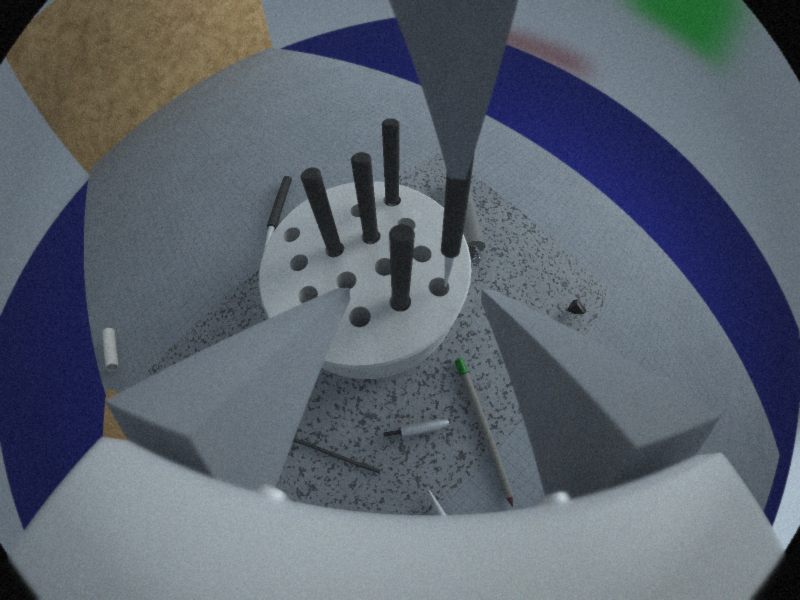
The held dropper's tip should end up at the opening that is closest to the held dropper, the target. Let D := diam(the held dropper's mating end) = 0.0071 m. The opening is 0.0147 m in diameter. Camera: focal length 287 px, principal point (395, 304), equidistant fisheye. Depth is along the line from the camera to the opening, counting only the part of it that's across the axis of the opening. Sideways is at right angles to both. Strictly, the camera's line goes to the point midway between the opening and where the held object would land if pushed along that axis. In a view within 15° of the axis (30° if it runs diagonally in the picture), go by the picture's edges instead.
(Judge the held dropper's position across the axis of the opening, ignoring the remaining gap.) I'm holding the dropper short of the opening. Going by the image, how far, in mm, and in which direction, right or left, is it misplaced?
4 mm, right
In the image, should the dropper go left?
Yes
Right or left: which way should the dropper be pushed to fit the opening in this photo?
It should be pushed to the left.
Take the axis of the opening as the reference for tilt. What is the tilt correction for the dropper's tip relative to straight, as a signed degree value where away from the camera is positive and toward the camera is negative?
+6°
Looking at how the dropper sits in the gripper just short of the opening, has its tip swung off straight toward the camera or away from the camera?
Its tip has swung 6° toward the camera.
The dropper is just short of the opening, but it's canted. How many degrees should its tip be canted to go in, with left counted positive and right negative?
+6°
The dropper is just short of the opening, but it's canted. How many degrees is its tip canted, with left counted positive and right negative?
-6°
